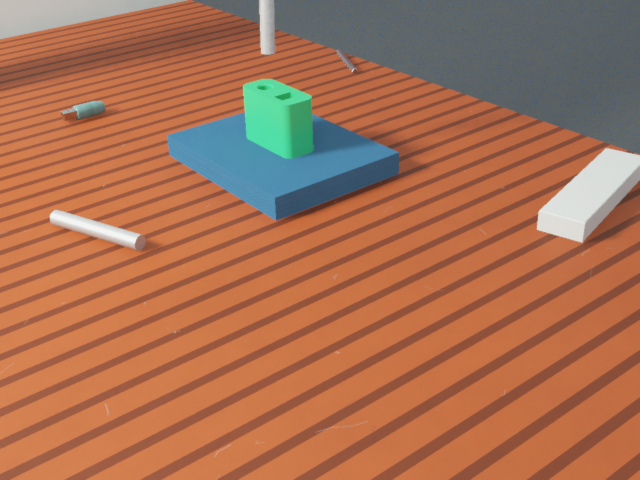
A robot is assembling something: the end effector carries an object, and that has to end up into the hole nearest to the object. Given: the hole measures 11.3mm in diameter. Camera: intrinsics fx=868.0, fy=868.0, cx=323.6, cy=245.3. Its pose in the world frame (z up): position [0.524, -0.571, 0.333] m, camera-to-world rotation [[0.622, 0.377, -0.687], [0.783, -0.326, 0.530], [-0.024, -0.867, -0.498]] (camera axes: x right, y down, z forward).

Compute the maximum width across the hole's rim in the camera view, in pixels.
15 px
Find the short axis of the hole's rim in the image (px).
5 px
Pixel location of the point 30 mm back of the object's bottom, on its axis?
(267, 12)
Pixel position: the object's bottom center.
(268, 52)
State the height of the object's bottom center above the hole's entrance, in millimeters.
29.1 mm
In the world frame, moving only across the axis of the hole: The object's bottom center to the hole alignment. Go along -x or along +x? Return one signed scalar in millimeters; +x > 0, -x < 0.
-8.0
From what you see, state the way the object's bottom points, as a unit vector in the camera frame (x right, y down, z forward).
[0.00, 0.91, 0.41]
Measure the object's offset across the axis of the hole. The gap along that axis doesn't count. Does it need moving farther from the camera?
Yes.
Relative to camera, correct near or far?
Far
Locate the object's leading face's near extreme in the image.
(268, 54)
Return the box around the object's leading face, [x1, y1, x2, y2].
[260, 51, 275, 54]
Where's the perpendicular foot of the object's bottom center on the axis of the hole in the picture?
(262, 50)
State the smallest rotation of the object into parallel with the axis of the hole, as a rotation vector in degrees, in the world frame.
[4, 3, 0]
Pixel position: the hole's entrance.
(265, 87)
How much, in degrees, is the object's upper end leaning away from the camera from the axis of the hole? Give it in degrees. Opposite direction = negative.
+5
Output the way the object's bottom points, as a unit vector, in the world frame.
[0.06, -0.08, -1.00]
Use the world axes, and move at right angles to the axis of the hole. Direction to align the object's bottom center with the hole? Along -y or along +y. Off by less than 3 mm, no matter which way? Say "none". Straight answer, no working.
none
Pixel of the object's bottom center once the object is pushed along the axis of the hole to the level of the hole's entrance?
(270, 89)
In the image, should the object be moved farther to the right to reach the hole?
No
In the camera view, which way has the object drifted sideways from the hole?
To the right
